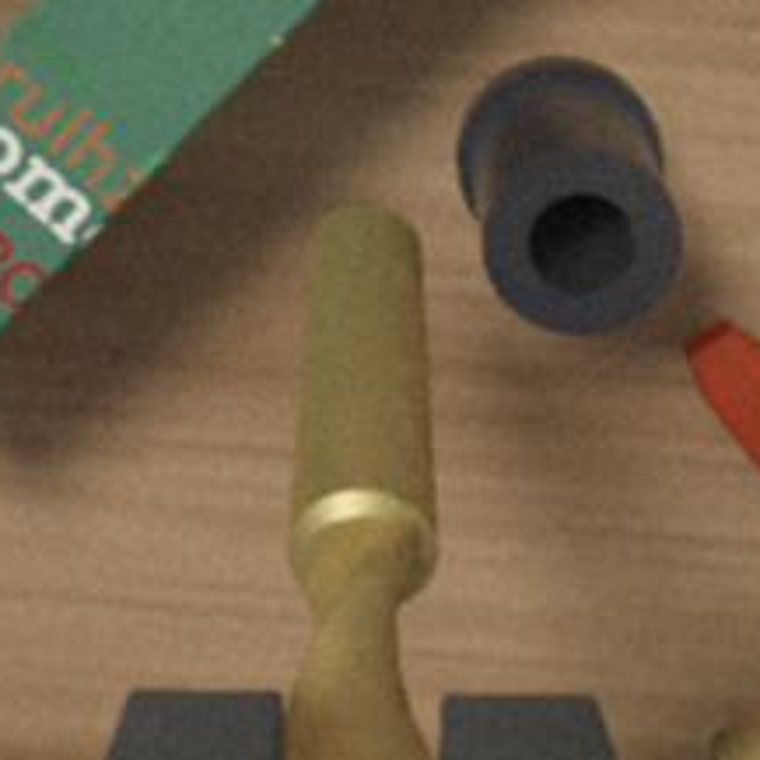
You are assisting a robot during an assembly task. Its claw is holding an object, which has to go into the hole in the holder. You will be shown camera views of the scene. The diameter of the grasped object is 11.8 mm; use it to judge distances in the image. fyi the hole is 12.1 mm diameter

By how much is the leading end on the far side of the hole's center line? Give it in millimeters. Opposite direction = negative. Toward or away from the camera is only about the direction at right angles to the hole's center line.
-7.8
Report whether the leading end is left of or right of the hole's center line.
left
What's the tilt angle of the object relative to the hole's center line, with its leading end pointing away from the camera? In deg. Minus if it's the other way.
-9
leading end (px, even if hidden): (365, 248)
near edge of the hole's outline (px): (576, 192)
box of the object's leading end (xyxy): [319, 208, 410, 286]
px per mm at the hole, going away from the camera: 8.4
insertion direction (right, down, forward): [0.04, -0.23, 0.97]
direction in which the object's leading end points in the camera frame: [0.01, -0.37, 0.93]
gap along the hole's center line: 14.4 mm
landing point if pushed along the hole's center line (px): (368, 198)
